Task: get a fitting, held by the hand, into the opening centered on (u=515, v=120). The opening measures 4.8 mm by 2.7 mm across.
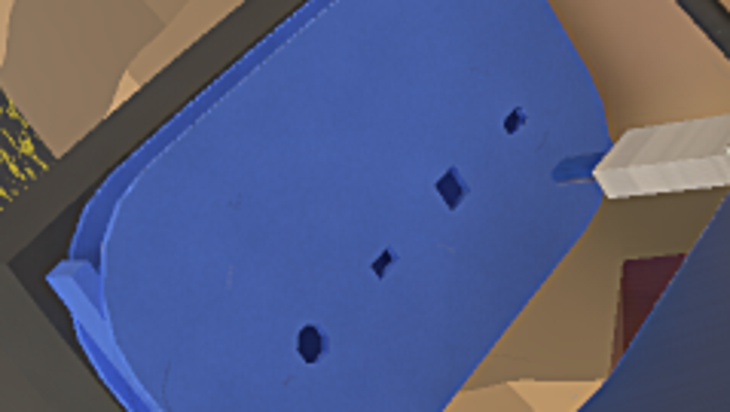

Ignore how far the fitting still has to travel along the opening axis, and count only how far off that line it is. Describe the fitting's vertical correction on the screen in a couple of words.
Move it up
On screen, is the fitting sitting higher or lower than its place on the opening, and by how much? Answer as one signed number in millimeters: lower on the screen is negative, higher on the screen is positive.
-7.9 mm
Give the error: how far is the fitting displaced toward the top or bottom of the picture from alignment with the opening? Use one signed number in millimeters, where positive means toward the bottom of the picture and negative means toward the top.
+7.9 mm
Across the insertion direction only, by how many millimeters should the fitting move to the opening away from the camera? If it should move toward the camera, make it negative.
+14.6 mm
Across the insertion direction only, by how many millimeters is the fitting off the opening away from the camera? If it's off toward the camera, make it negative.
-14.6 mm
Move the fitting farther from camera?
Yes
